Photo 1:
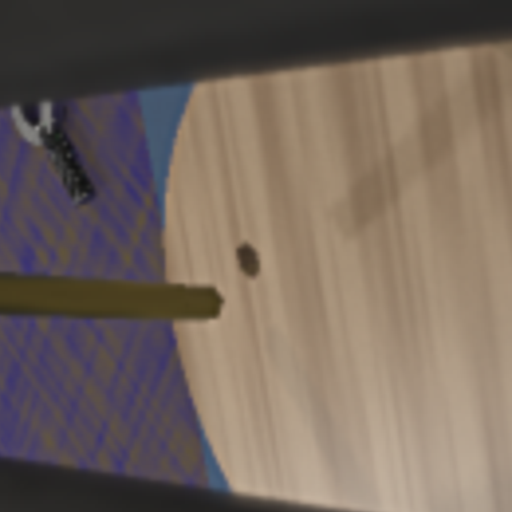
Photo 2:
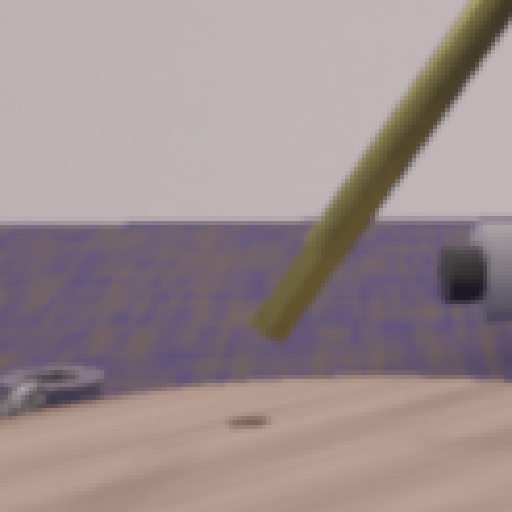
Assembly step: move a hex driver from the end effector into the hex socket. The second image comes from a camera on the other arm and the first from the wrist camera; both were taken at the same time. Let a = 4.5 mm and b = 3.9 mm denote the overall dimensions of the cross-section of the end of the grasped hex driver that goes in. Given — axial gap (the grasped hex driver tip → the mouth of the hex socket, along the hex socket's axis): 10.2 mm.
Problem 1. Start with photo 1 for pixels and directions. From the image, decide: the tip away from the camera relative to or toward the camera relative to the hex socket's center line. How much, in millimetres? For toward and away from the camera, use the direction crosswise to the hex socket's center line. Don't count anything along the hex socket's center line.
4.5 mm toward
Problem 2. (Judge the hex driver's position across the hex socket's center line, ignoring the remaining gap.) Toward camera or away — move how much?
4.5 mm away from the camera.
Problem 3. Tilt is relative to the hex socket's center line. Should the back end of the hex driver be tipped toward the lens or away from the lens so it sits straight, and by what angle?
Away from the lens, 33°
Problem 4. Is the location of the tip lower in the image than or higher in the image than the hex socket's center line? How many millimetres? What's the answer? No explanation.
3.4 mm lower
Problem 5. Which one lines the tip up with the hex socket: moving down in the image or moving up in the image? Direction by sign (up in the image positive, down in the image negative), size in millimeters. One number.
3.4
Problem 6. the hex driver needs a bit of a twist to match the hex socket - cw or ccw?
ccw
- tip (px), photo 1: (208, 304)
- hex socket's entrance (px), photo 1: (248, 260)
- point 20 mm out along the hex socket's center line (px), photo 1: (113, 308)
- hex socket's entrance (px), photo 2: (248, 421)
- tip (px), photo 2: (267, 332)
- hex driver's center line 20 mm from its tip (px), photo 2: (381, 167)
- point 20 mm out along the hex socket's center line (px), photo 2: (247, 225)
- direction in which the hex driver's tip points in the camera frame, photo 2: [-0.58, 0.81, 0.09]
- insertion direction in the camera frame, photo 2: [-0.02, 0.99, 0.10]
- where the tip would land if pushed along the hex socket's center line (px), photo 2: (267, 433)
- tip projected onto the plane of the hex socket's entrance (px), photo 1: (277, 279)
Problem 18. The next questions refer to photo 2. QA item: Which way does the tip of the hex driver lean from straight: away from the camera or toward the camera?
The tip leans 11° away from the camera.
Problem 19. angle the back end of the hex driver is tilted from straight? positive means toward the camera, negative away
+11°
